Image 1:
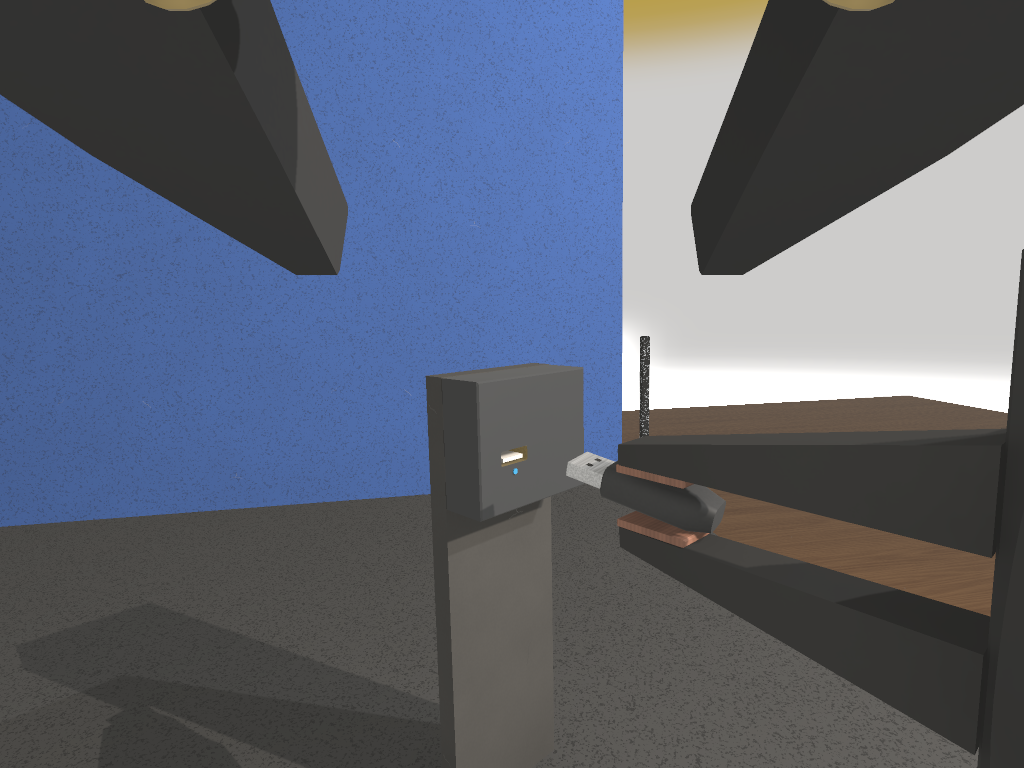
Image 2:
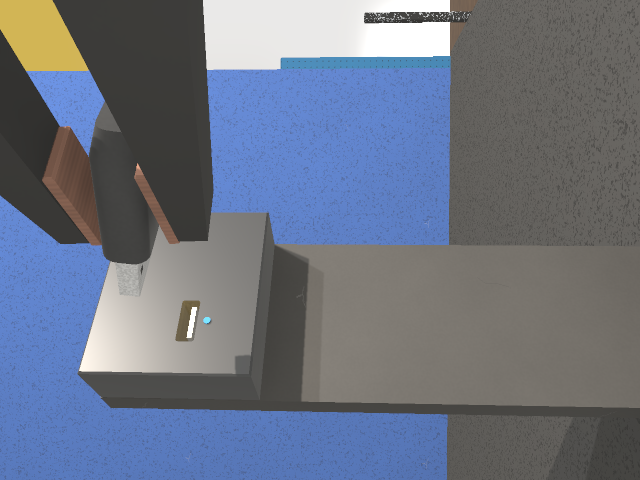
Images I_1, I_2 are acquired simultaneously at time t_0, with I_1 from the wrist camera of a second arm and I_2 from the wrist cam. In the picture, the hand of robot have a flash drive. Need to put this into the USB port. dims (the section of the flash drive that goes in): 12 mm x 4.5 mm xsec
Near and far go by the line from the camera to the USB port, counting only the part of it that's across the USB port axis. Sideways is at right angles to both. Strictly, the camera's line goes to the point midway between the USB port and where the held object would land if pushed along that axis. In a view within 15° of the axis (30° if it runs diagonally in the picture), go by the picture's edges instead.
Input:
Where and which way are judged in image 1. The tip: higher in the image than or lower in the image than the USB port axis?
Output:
higher
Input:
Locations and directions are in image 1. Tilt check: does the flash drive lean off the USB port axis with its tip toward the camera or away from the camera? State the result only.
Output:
toward
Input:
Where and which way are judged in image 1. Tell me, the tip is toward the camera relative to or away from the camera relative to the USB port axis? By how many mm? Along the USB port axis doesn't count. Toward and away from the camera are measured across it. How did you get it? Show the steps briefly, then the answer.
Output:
Image 1: tip at (576, 463), USB port at (514, 456)
Image 2: tip at (135, 276), USB port at (188, 320)
Let g be the gap along the axis, d the offset away from image 1's camera, and s the offset downward in image 1
s ≈ -2.2 mm
In image 1 it looks 18.7 mm out along the axis: 0.72 g + 0.69 d + 0.01 s = 18.7
In image 2 it looks -6.0 mm across the axis (right is positive): 0.79 d + 0.61 s = -6.0
Solving: g = 31.7 mm, d = -5.9 mm
Answer: toward, 5.9 mm
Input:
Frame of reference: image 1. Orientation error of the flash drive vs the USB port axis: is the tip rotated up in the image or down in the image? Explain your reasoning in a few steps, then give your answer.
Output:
Tip at (576, 463)
30 mm back along its center line: (670, 498)
If it were straight, that would be at (663, 482)
The difference has a component of 14.5 px down in the image
At about 3.71 px/mm, that's 14.5 / 3.71 = 3.9 mm
Its back end leans asin(3.9 / 30) = 7° that way, so its tip points up in the image
Answer: up
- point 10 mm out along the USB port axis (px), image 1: (535, 460)
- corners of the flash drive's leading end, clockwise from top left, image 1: (567, 461), (586, 451), (584, 464), (565, 475)
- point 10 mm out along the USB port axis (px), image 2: (179, 303)
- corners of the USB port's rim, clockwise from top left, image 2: (182, 300), (200, 300), (193, 341), (174, 341)
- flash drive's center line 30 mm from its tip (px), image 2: (126, 174)
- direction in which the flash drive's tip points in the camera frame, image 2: [-0.18, 0.69, 0.71]
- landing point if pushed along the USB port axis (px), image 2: (170, 335)
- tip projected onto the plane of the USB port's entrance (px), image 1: (504, 447)
